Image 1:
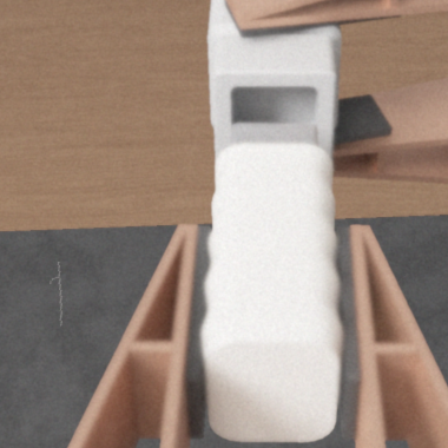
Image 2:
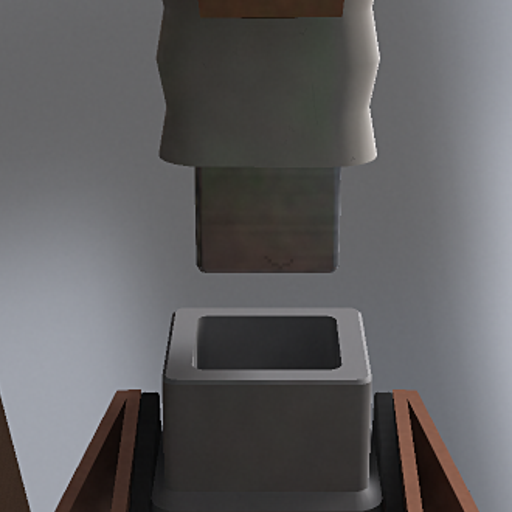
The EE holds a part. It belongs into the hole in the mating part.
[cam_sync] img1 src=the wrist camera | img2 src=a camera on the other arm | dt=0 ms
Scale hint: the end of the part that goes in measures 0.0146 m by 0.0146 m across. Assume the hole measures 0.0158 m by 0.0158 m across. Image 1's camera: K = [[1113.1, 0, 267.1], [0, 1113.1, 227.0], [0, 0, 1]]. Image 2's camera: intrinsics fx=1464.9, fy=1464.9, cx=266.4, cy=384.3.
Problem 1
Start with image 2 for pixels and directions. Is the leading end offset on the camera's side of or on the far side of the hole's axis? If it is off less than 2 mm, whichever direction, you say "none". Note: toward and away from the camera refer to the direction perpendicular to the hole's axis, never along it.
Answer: none
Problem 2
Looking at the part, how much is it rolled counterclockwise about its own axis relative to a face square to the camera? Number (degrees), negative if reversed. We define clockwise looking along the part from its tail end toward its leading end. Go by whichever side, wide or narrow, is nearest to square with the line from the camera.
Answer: 0
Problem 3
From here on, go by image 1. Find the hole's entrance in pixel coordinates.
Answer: (274, 123)
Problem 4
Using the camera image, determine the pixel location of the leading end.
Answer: (274, 156)
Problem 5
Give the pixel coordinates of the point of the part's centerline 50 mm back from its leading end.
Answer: (272, 367)
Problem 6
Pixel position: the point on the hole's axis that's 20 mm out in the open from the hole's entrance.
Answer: (273, 190)
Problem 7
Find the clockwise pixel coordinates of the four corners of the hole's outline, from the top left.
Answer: (229, 85), (319, 86), (316, 158), (231, 158)
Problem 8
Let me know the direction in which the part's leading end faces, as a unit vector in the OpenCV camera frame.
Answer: [0.01, -0.64, 0.77]
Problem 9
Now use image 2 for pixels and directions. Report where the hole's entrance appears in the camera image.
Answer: (266, 341)
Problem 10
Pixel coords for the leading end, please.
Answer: (267, 251)
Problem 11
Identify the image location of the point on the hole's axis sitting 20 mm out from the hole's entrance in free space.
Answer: (266, 162)
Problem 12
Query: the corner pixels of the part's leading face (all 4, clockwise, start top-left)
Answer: (204, 231), (330, 231), (335, 273), (199, 272)
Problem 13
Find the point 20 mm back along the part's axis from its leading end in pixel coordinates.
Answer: (267, 62)
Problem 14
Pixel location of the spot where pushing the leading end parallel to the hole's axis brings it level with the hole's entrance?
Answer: (267, 341)
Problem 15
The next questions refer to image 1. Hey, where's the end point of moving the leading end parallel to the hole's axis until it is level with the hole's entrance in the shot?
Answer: (274, 122)
